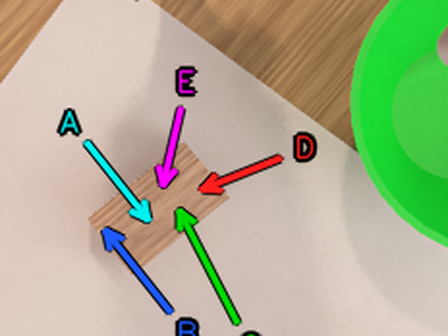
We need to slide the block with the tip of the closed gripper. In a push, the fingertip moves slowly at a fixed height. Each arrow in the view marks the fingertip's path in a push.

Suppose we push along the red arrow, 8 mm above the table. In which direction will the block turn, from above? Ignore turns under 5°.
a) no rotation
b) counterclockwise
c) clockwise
a
